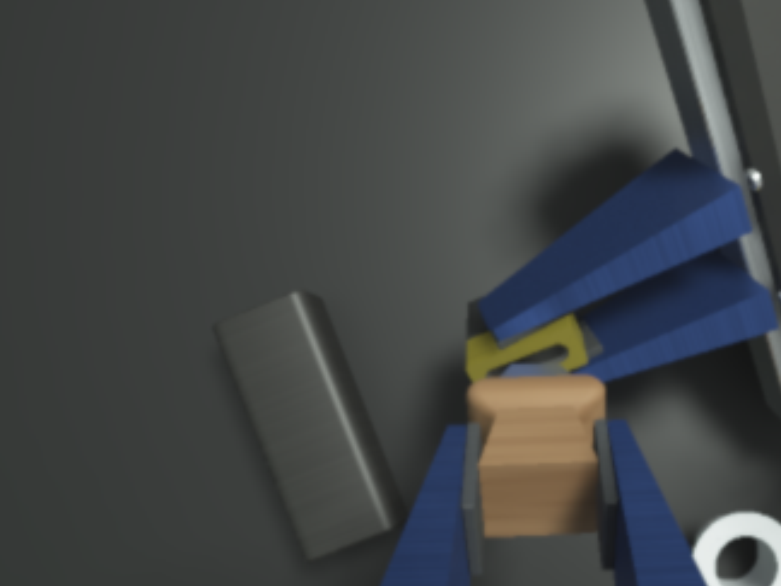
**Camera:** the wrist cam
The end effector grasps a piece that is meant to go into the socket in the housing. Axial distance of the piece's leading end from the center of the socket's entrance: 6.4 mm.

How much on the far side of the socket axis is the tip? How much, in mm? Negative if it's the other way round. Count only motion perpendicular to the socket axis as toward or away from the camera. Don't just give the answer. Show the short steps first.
Tip at [535, 367], socket at [527, 365]
Gap along the axis ≈ 6.4 mm
Pushed straight in, it lands at [533, 352]
Its miss has a component of 12.4 px nearer to the camera
Scale that way ≈ 3.53 px/mm
Offset = 12.4 / 3.53 = 3.5 mm
=> -3.5

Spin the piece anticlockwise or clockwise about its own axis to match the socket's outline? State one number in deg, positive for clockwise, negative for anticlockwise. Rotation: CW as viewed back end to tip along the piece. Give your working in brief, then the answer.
Across its tip, its midline runs from [509, 368] to [561, 366]
Matched to the socket, that would run from [511, 375] to [559, 358]
So it's rolled about 21° clockwise
=> -21

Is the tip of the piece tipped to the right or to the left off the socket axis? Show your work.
Tip at [535, 367]
30 mm back along its center line: [537, 450]
If it were straight, that would be at [544, 448]
The difference has a component of 6.3 px to the left
At about 4.97 px/mm, that's 6.3 / 4.97 = 1.3 mm
Its back end leans asin(1.3 / 30) = 2° that way, so its tip points to the right
=> Right

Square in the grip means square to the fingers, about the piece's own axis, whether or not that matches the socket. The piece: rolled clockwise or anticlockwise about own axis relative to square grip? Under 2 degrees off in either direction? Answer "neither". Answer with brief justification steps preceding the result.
Across its tip, its midline runs from [509, 368] to [561, 366]
Square in the fingers, that would run from [509, 368] to [561, 366]
So it's rolled about 0°
=> neither
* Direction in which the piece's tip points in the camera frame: [-0.04, -0.60, 0.80]
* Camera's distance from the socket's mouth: 19.1 cm
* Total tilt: 3 degrees
